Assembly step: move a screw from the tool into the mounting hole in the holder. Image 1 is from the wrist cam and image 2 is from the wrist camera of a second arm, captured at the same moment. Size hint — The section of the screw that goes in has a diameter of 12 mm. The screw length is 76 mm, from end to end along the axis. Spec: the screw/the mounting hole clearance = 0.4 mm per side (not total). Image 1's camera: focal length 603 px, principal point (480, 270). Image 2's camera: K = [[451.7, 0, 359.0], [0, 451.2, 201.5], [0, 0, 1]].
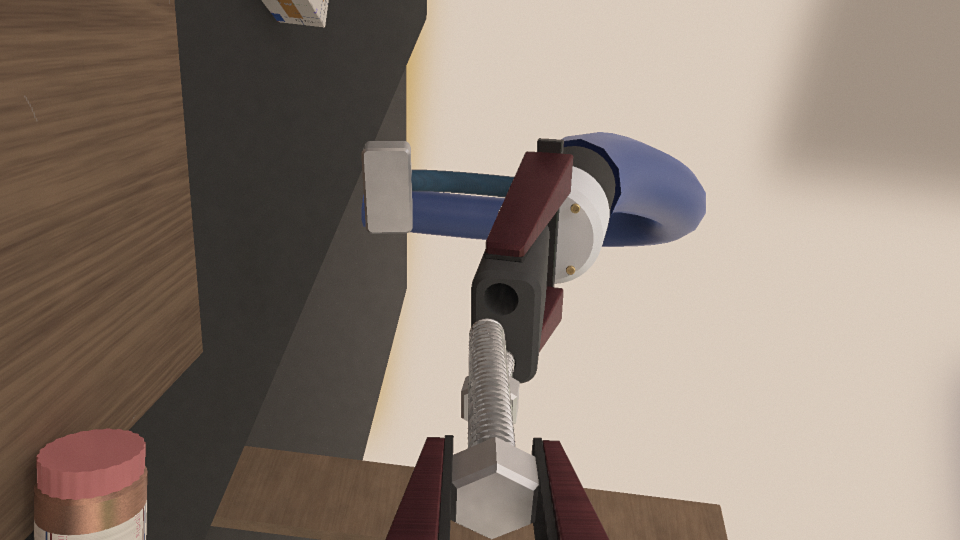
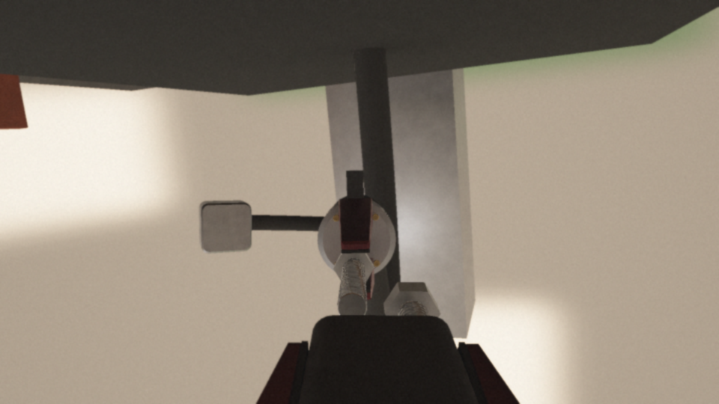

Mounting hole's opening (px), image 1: (500, 299)
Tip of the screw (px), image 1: (486, 333)
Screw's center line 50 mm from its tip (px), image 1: (490, 429)
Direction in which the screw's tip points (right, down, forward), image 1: [-0.01, -0.39, 0.92]
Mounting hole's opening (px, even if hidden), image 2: (342, 341)
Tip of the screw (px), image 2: (352, 307)
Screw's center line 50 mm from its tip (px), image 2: (353, 275)
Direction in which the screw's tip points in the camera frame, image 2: [0.00, 0.08, -1.00]
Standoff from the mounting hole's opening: 20.4 mm
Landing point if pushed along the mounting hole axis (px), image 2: (351, 335)
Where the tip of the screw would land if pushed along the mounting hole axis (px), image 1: (494, 306)
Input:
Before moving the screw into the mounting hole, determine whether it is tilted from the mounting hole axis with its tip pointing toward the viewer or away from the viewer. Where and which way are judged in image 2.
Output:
Toward
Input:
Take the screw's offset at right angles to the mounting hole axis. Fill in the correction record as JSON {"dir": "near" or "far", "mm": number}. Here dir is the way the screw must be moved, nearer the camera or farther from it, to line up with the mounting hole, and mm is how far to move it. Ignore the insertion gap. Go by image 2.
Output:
{"dir": "far", "mm": 2.3}
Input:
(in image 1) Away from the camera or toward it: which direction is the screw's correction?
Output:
Toward the camera.
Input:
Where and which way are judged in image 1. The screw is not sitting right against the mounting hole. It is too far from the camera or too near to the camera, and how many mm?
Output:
Too far from the camera, by 3.3 mm.
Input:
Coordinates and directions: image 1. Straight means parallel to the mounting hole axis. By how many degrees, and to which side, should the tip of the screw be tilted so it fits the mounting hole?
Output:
9.1° to the right
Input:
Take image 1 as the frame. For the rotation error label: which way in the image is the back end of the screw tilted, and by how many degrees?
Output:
Right, 9.1°
